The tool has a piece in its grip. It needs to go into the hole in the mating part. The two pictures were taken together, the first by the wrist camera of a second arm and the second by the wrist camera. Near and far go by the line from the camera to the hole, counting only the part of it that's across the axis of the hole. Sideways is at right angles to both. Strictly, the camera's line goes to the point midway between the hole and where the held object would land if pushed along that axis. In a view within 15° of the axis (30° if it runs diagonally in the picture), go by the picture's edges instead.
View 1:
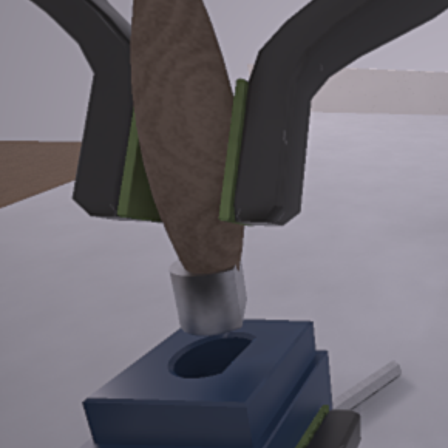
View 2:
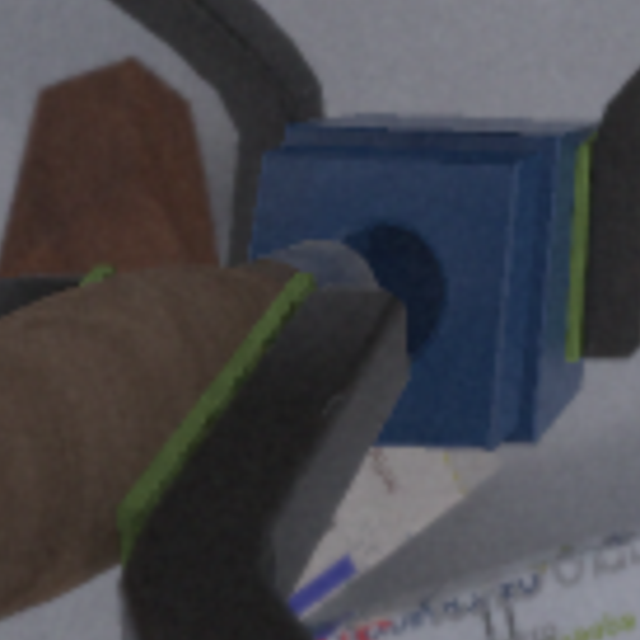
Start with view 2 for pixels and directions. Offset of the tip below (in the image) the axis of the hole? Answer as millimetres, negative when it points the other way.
-1

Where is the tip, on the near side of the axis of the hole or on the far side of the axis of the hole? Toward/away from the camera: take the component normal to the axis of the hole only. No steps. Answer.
far side

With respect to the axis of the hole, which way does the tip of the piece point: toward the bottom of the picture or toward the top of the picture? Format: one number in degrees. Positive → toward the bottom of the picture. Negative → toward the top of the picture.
0

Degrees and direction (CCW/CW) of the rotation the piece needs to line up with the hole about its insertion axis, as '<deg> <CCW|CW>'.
25 CW

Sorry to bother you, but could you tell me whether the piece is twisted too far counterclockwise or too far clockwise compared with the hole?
Counterclockwise
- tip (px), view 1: (222, 318)
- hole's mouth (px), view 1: (216, 353)
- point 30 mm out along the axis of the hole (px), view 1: (181, 151)
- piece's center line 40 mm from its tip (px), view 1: (173, 14)
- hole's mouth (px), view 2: (373, 297)
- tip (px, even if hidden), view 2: (314, 312)
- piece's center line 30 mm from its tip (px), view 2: (48, 444)
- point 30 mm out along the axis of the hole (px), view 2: (156, 412)
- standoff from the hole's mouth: 6 mm
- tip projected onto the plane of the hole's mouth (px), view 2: (348, 295)
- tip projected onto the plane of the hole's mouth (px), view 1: (228, 354)

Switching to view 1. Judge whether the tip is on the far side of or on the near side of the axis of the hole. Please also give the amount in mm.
near side, 1 mm

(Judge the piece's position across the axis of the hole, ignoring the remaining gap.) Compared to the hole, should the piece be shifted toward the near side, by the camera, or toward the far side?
Toward the far side, 1 mm.
